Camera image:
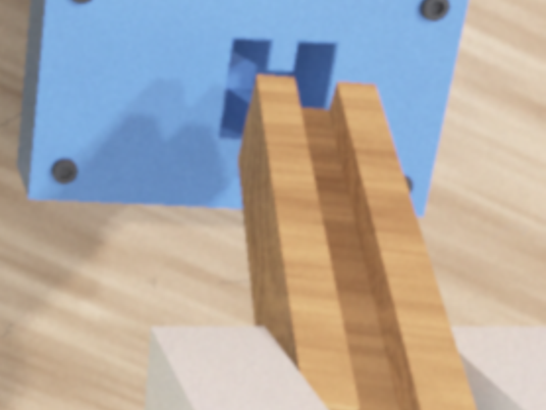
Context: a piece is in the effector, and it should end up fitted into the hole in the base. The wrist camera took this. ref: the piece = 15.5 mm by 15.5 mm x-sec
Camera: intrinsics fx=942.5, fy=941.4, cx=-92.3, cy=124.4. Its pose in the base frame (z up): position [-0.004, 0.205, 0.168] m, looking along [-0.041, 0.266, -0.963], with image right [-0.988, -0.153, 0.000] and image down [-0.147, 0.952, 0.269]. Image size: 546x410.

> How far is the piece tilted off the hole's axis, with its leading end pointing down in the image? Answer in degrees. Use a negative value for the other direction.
-23

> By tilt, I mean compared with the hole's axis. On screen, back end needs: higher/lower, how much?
Higher, 23°
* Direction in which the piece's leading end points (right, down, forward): [0.20, -0.61, 0.76]

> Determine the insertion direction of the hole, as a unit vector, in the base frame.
[0.00, 0.00, -1.00]

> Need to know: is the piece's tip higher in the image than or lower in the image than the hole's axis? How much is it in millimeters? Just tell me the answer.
0 mm
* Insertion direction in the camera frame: [0.00, -0.27, 0.96]

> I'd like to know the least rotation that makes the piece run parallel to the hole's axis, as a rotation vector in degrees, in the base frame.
[24, -8, 0]
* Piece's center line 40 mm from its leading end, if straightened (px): [459, 225]

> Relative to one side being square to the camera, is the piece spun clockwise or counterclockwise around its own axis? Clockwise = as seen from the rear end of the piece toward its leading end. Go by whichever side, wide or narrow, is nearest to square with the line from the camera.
Clockwise

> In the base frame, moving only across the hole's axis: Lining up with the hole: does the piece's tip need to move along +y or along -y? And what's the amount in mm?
0 mm
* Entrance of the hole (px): [277, 92]
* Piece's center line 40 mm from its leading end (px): [346, 340]
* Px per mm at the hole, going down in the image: 6.0

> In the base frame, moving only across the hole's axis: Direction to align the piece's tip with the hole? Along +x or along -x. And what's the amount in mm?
-x, 4 mm

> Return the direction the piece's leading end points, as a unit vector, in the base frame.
[-0.14, -0.41, -0.90]

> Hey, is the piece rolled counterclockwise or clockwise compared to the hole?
Counterclockwise
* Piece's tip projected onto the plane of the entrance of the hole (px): [255, 90]
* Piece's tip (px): [302, 121]

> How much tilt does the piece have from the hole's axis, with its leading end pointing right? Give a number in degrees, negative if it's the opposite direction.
12

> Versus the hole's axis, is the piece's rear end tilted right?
No
